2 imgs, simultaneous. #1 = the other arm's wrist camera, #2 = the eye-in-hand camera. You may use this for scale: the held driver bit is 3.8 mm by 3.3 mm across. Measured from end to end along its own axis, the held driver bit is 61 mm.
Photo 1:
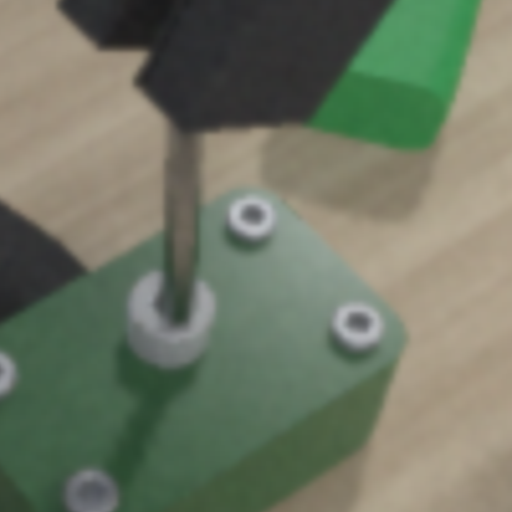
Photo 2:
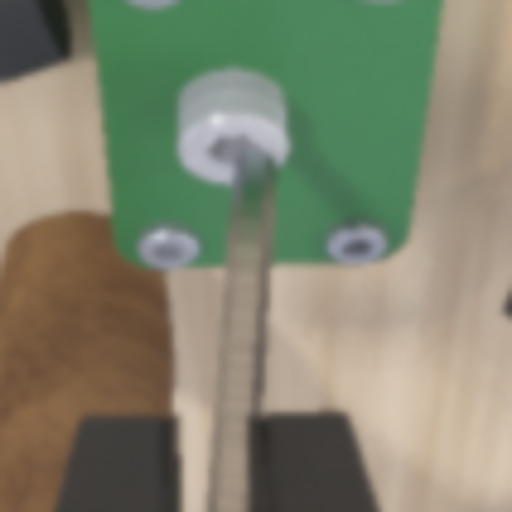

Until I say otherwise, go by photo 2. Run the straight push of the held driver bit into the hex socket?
No. Tilt the held driver bit's rear end 6 deg to the right, pivoting on its tip. Move the held driver bit 2.0 mm to the left and 0.7 mm toward the viewer. Then slide it straight in.
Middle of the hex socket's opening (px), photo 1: (172, 302)
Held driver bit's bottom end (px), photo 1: (178, 315)
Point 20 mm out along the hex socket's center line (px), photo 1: (187, 184)
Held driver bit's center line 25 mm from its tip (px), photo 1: (184, 149)
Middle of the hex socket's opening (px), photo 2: (233, 152)
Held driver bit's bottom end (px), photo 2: (256, 159)
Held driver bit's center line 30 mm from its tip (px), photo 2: (234, 472)
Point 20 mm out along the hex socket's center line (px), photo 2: (241, 349)
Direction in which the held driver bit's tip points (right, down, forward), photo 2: [0.09, -0.72, 0.69]
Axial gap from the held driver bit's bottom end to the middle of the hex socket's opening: 0.3 mm
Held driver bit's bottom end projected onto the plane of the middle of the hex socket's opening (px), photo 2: (255, 157)
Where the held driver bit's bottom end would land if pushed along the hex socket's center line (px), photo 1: (178, 317)
